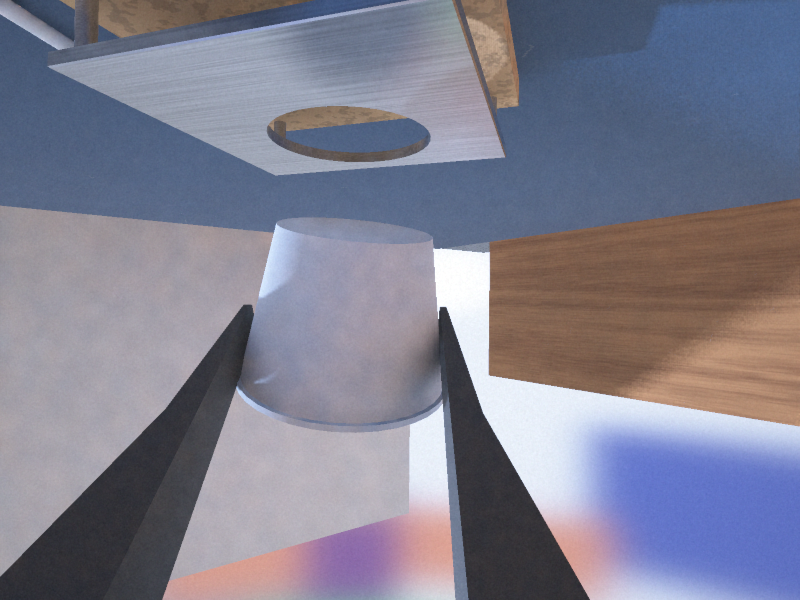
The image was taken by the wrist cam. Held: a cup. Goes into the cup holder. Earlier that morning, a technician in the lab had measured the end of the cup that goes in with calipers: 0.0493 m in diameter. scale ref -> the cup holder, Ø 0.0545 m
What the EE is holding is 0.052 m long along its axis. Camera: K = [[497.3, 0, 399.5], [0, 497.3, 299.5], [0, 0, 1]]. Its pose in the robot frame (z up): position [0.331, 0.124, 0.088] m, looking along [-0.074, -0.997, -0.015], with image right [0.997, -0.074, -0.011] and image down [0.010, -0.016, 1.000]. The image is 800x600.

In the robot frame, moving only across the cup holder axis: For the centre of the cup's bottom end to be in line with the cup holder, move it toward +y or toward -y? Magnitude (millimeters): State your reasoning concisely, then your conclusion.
Move to the right ≈ -2.3 mm, along [0.99, -0.17, 0.00]
Move away from the viewer ≈ 9.4 mm, along [-0.17, -0.99, 0.00]
y: -2.3 × -0.17 + 9.4 × -0.99 = -8.9 mm
Answer: 8.9 mm -y

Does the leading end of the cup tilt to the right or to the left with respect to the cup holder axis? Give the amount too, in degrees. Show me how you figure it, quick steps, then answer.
Leading end at (356, 229)
50 mm back along its center line: (344, 373)
If it were straight, that would be at (354, 386)
The difference has a component of 10.2 px to the left
At about 3.04 px/mm, that's 10.2 / 3.04 = 3.4 mm
Its tail end leans asin(3.4 / 50) = 4° that way, so its leading end points to the right
Answer: 4 degrees right

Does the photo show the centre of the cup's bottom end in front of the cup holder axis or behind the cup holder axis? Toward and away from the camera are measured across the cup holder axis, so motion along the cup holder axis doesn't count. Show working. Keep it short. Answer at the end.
Leading end at (356, 229), cup holder at (350, 138)
Gap along the axis ≈ 32.0 mm
Pushed straight in, it lands at (357, 129)
Its miss has a component of 9.9 px toward the viewer
Scale that way ≈ 1.05 px/mm
Offset = 9.9 / 1.05 = 9.4 mm
Answer: In front

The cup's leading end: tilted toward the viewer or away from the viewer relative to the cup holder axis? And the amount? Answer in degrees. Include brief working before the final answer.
If it were straight, the cup would be seen about 81° from end-on
It's seen about 98° from end-on
Its tail end leans 98 - 81 = 17° away from the viewer, so its leading end points toward the viewer
Answer: 17 degrees toward

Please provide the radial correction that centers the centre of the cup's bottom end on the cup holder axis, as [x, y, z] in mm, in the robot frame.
[-3.9, -8.8, 0.0]

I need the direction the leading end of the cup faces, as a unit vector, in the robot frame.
[0.12, 0.27, -0.96]
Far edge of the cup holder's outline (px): (350, 162)
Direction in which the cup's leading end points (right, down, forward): [0.11, -0.96, -0.27]
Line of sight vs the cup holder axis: 71 degrees
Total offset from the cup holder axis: 9.7 mm
